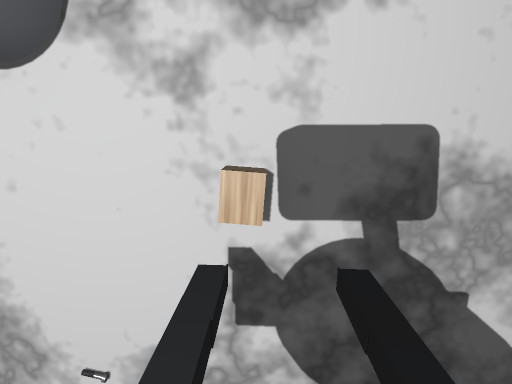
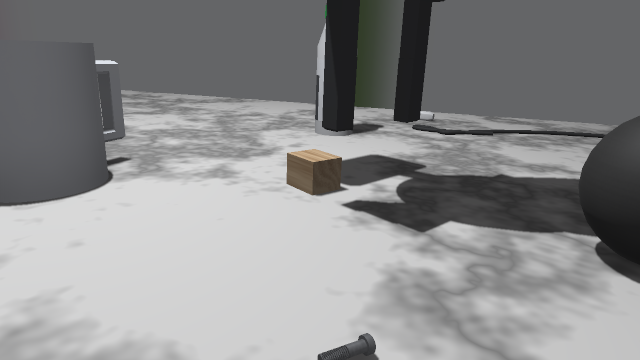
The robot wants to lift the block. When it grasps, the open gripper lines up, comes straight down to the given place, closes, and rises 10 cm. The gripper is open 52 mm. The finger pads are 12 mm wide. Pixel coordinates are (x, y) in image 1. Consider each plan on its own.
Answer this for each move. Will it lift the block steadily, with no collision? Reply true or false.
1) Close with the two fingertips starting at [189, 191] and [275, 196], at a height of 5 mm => true
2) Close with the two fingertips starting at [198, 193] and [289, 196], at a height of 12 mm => true
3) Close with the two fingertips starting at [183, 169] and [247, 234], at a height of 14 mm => false
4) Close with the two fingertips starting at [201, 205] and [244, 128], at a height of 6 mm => false
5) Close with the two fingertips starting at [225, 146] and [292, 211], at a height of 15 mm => false
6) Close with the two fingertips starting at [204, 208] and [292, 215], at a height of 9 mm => true
